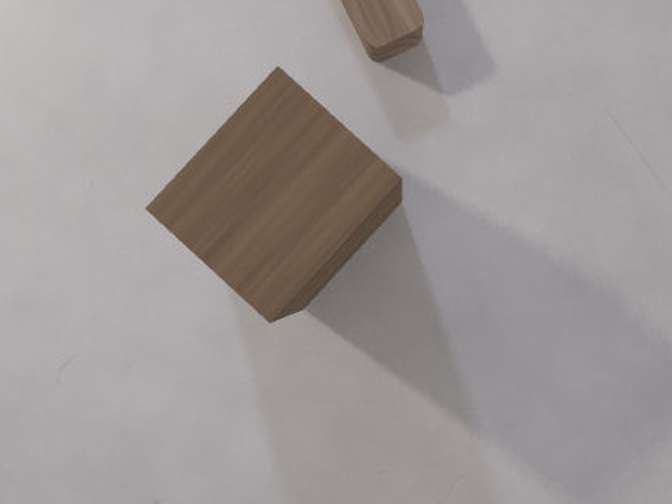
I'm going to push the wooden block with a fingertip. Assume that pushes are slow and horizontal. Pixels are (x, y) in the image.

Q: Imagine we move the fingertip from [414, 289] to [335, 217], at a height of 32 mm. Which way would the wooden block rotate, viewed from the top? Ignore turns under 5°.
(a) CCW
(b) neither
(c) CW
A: a
